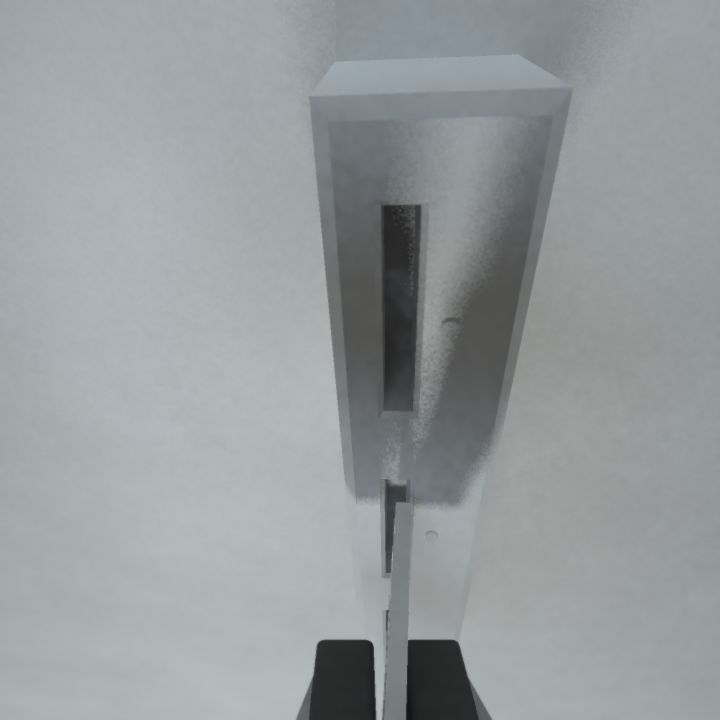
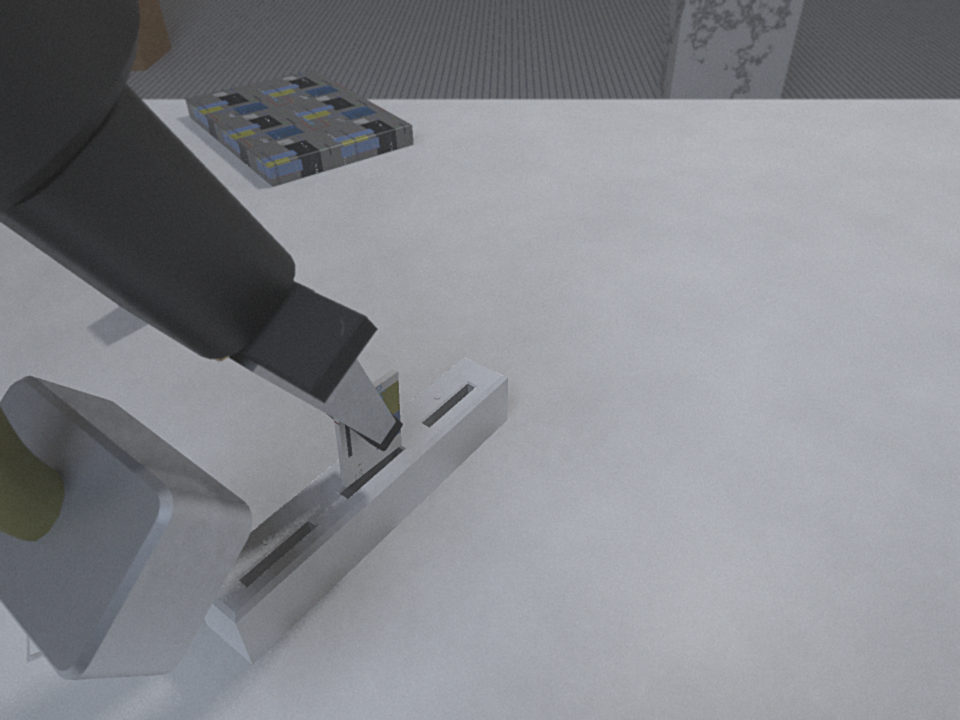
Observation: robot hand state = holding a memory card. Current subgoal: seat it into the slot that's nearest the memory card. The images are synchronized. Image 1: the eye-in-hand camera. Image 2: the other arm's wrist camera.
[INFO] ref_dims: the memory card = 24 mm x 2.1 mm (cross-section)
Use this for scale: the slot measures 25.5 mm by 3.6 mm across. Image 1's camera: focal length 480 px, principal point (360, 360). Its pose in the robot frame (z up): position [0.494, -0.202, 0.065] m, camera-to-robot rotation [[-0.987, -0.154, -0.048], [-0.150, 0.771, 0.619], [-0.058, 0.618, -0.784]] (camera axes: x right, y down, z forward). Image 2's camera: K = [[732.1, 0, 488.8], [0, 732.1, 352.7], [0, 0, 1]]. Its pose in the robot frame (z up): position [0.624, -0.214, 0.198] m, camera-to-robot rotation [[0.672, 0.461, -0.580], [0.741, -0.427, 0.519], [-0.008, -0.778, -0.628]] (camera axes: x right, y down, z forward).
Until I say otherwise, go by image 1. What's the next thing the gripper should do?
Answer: Swing the memory card's tail end 3 degrees right, pivoting on its leading end. Twist it 2 degrees counterclockwise, as seen from its tail end. Shift the memory card 1 mm toward the camera. Then slide it straight in.
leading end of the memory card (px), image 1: (399, 547)
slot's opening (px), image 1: (396, 534)
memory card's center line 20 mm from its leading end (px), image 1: (392, 702)
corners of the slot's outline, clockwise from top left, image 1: (384, 482), (410, 482), (406, 577), (385, 576)
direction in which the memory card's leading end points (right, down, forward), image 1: [0.10, -0.64, 0.77]
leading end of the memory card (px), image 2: (372, 464)
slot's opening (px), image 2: (372, 469)
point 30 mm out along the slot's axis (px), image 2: (361, 400)
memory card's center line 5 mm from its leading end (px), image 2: (371, 453)
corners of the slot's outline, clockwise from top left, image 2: (339, 492), (395, 443), (403, 448), (347, 497)
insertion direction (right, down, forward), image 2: [0.01, 0.78, 0.63]
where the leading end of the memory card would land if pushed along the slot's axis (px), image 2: (373, 467)
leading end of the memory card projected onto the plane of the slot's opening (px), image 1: (399, 537)
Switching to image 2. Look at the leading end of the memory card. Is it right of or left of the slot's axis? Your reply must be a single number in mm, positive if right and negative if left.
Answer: 0
